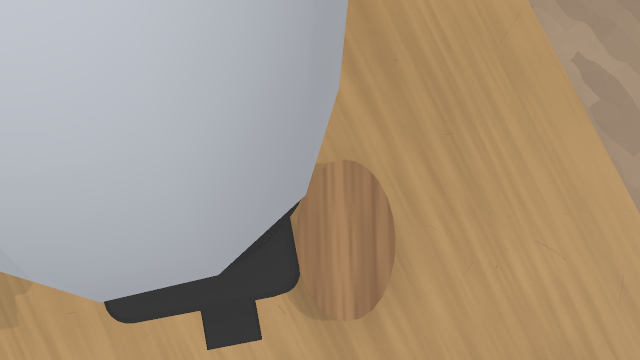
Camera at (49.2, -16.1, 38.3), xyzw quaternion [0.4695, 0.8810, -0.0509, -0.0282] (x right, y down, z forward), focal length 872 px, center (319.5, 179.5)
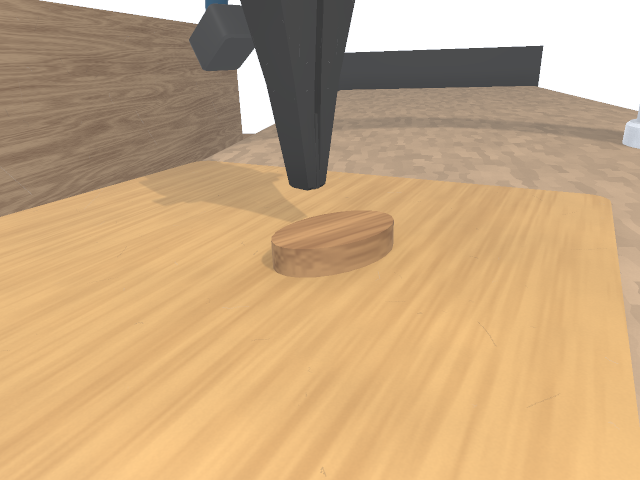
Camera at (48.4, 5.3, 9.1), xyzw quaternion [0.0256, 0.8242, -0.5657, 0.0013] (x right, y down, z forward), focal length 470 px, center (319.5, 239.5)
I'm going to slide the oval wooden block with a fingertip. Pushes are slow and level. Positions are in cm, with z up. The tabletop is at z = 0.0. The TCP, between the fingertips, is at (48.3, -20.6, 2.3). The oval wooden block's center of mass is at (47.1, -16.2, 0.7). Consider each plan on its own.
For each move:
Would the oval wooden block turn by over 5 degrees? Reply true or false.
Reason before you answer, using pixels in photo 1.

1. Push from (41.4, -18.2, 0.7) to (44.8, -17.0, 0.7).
Center of mass: (345, 240)
Path: (379, 106) to (358, 186)
The line of the push goes through the center of mass.
That leaves almost no lever to turn it.
Answer: false

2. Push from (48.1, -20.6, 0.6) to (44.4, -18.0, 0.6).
Center of mass: (345, 240)
Path: (246, 204) to (343, 166)
Looking along the push, its line passes 3.0 cm left of the center of mass.
Pushing on the left turns it clockwise.
Answer: true

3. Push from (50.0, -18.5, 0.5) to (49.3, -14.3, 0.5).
Center of mass: (345, 240)
Path: (261, 266) to (352, 307)
Looking along the push, its line passes 2.5 cm right of the center of mass.
Pushing on the right turns it counterclockwise.
Answer: true

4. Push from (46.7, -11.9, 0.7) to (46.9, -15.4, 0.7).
Center of mass: (345, 240)
Path: (433, 290) to (361, 248)
Looking along the push, its line passes 0.1 cm right of the center of mass.
That leaves almost no lever to turn it.
Answer: false
